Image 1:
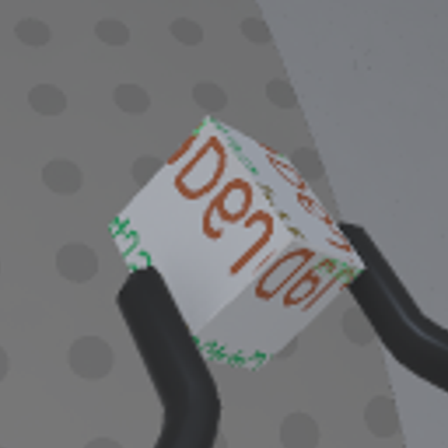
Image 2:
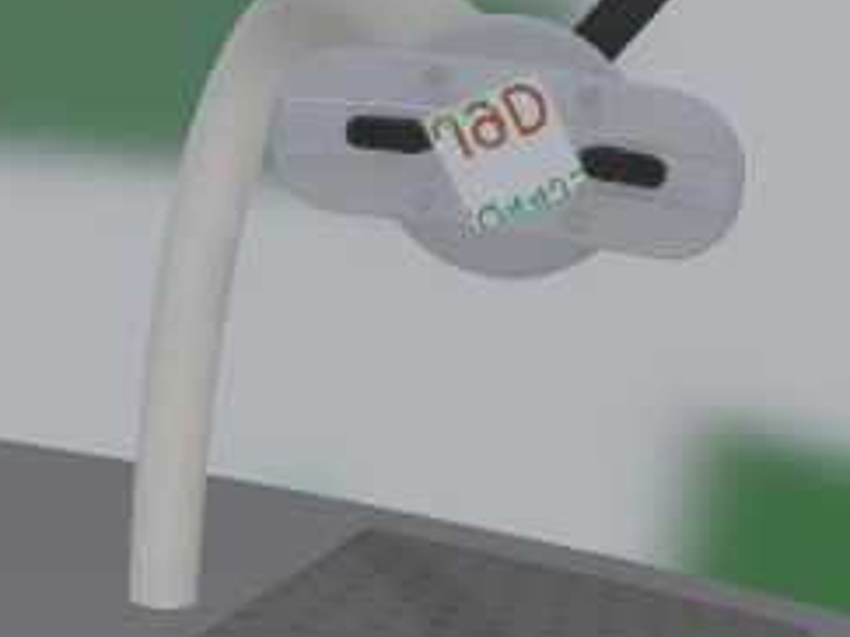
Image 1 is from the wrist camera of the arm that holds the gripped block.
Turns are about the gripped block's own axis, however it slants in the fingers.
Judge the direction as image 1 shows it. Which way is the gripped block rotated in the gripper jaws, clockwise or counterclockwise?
clockwise
